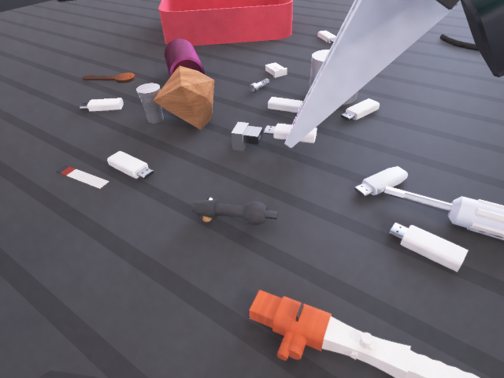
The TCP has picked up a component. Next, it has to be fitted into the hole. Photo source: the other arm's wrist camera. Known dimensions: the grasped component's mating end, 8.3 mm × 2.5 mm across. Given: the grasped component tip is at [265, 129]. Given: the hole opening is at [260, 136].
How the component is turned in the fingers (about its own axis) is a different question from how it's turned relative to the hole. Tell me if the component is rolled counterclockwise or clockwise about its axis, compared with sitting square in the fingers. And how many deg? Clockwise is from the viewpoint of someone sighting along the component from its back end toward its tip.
Can't tell exactly from this view: somewhere between 25° clockwise and 12° counterclockwise. A closer look or another angle would help.
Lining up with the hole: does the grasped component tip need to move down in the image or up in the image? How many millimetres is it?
Down, 5 mm
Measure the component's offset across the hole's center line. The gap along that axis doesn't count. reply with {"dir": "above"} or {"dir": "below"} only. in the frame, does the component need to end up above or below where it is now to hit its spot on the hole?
{"dir": "below"}
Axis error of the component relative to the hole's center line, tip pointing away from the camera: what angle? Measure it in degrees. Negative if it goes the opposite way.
0
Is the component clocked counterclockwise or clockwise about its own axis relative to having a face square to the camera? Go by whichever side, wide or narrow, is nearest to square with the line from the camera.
Counterclockwise
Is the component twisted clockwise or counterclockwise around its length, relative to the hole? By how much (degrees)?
Can't tell exactly from this view: probably between 32° clockwise and 5° counterclockwise. A closer look or another angle would help.
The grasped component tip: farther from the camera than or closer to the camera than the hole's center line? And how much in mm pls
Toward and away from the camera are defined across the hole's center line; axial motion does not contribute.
Unclear from this view: somewhere between 6 mm closer and 6 mm farther. I'd look again from closer, or from another side.
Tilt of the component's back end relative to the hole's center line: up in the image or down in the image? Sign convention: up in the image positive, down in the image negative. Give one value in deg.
0
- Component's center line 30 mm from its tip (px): [310, 135]
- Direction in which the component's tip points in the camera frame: [-0.96, -0.16, 0.24]
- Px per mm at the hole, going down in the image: 1.5
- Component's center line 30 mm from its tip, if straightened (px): [310, 134]
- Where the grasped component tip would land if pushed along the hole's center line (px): [260, 128]
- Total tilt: 0°
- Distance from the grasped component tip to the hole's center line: 5 mm
